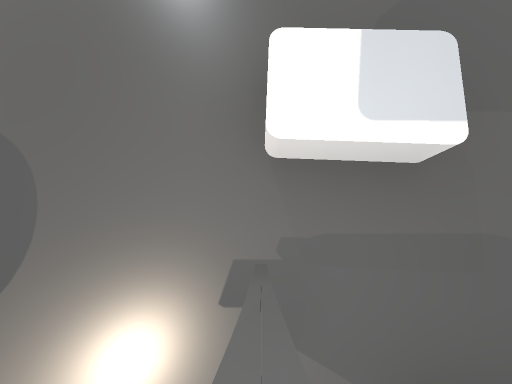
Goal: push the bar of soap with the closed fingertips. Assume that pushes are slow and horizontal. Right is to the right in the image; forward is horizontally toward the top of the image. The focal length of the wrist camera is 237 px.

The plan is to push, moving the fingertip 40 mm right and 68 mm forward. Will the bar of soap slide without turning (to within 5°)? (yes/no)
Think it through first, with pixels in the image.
The push goes from (260, 267) to (348, 112).
In the image, it goes mostly up.
The center of mass is at (353, 98). Projected to the push's height, it's at (356, 94).
The push's line passes through the center of mass.
Pushing up, through the center of mass, slides it with almost no turn.
Answer: yes

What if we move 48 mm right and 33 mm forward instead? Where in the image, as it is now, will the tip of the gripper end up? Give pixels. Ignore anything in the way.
(372, 188)

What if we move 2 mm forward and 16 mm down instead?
(261, 259)
